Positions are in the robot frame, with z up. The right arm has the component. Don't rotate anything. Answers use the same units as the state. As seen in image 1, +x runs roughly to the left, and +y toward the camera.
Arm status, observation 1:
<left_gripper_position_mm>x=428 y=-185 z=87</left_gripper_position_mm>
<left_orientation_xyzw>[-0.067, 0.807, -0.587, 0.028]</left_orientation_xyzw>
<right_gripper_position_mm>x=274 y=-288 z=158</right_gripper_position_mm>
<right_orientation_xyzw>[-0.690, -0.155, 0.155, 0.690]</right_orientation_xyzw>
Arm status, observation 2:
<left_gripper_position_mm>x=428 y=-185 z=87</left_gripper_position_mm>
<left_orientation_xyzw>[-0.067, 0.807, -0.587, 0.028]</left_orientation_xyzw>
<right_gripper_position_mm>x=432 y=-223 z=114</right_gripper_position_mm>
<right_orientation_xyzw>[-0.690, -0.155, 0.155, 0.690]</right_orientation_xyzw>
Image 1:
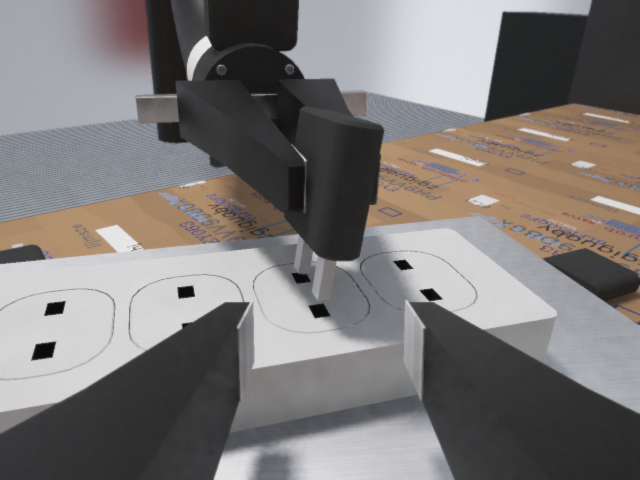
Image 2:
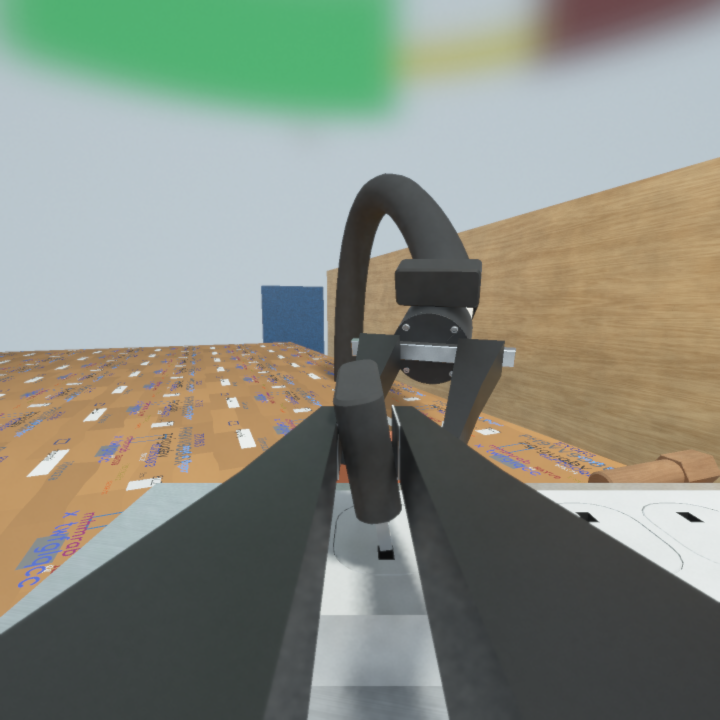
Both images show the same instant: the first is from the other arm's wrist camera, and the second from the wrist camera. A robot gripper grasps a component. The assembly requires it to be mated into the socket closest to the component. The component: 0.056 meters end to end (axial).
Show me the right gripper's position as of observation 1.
x=274 y=-288 z=158
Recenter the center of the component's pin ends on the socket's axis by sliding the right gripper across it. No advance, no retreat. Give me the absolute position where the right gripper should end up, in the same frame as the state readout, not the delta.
x=432 y=-223 z=114
